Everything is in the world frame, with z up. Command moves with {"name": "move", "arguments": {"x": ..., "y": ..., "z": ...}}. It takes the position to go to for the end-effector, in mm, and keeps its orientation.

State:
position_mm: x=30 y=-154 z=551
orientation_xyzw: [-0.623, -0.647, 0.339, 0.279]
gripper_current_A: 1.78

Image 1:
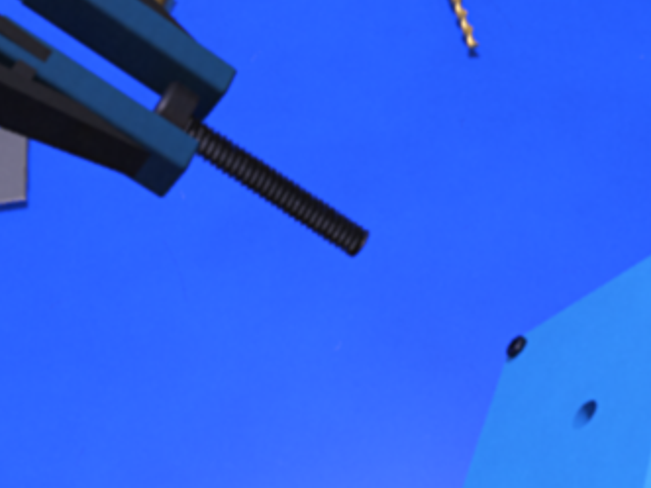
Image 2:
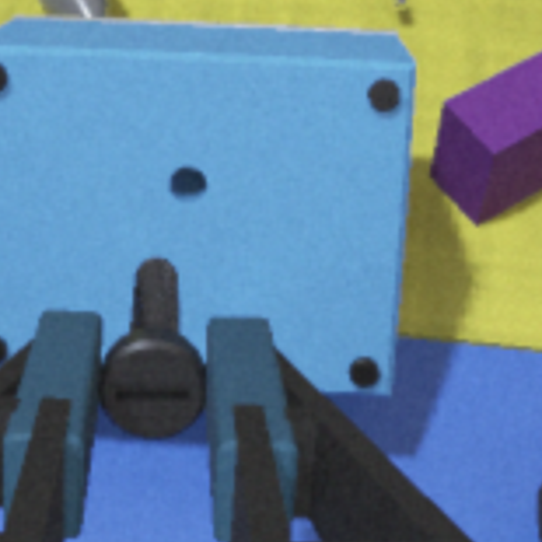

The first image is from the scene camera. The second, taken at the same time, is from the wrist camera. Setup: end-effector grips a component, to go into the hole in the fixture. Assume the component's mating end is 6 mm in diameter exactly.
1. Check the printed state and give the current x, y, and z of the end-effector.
x=30 y=-154 z=551
